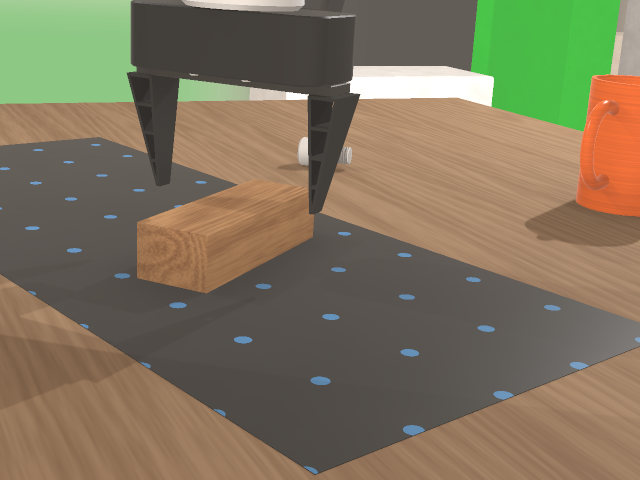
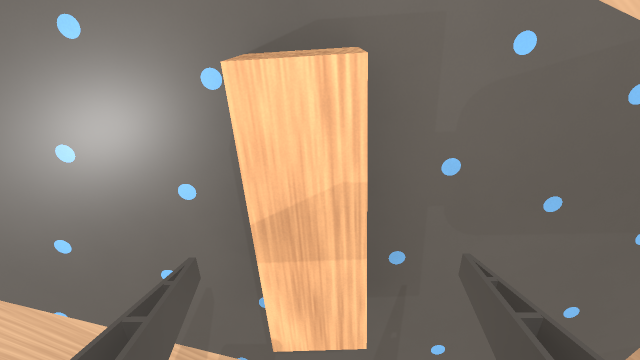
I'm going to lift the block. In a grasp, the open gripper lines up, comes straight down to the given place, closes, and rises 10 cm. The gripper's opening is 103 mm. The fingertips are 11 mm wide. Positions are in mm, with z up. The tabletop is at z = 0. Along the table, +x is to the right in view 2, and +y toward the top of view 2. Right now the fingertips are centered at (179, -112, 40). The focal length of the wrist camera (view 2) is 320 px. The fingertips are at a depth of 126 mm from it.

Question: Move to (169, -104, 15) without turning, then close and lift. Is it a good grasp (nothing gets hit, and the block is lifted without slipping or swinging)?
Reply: Yes.
